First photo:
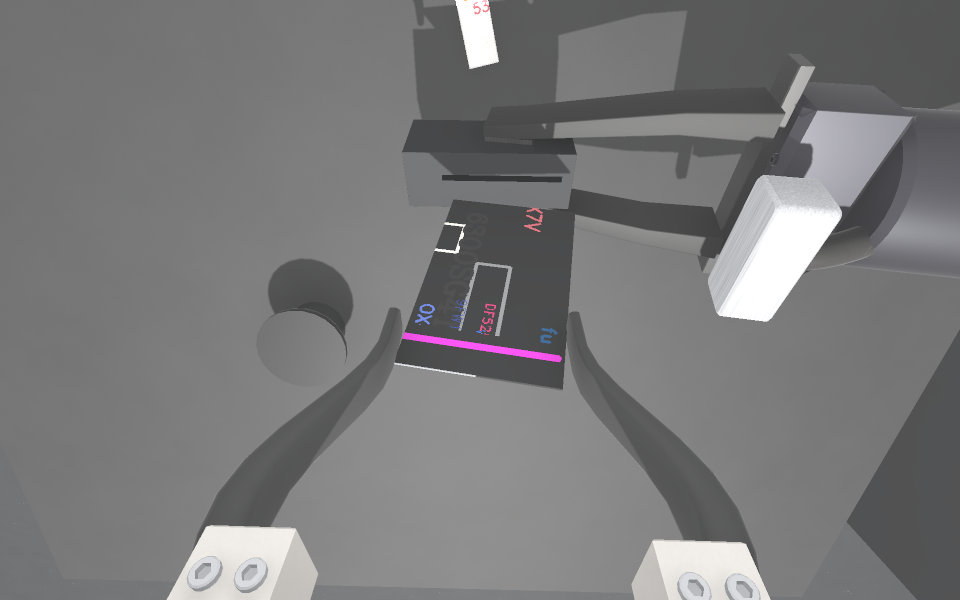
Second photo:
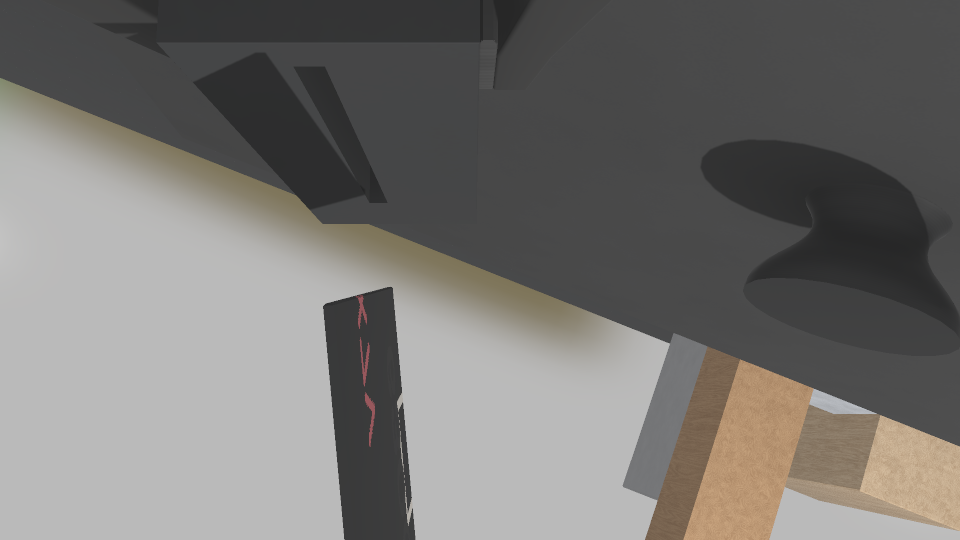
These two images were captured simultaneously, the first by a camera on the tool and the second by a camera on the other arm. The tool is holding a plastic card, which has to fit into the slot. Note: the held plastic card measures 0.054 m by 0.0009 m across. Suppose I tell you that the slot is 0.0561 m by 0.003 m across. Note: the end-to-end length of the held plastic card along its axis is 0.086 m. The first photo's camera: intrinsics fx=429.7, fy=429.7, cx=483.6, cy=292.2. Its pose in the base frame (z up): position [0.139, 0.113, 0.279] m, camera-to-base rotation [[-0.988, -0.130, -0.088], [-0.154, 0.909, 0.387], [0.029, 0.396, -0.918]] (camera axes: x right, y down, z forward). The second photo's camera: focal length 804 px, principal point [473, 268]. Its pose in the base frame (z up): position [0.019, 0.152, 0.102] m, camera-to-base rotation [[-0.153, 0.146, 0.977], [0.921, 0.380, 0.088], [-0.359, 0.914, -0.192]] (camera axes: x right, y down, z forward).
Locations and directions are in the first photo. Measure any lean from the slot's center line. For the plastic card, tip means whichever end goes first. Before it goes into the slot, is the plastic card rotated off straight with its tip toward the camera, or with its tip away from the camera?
It's rotated with its tip toward the camera.

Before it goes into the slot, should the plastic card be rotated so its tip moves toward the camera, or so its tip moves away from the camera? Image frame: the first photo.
It should be rotated so its tip moves away from the camera.

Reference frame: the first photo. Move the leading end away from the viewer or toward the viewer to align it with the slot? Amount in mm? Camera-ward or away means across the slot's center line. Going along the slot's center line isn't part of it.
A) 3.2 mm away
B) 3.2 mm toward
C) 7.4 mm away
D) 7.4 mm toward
B

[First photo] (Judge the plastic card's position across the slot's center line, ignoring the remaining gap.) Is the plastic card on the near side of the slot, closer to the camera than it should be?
No

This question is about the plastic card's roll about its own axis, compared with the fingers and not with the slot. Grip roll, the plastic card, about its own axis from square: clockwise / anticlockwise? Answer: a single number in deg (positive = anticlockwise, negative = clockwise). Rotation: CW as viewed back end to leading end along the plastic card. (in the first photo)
0

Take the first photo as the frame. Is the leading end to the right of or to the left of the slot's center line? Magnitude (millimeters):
right, 5.0 mm

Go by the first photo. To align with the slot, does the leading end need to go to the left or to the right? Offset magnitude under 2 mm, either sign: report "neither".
left

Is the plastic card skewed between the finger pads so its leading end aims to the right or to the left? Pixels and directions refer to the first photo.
right
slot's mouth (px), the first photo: [501, 178]
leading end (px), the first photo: [513, 206]
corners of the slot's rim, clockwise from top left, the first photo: [441, 174], [562, 176], [561, 182], [442, 180]
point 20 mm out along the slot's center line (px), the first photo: [501, 202]
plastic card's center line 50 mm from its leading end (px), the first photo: [494, 290]
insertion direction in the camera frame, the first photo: [0.03, -0.70, 0.71]
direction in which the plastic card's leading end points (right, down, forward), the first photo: [0.18, -0.75, 0.64]
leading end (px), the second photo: [367, 292]
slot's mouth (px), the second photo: [353, 153]
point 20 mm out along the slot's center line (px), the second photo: [349, 307]
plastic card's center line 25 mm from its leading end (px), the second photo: [386, 502]
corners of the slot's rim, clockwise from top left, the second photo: [293, 66], [324, 66], [387, 202], [369, 202]
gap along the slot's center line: 18.7 mm
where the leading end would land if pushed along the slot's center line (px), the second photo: [370, 140]
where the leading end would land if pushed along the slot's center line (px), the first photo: [512, 184]

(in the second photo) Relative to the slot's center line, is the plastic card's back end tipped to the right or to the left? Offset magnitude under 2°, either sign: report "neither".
right
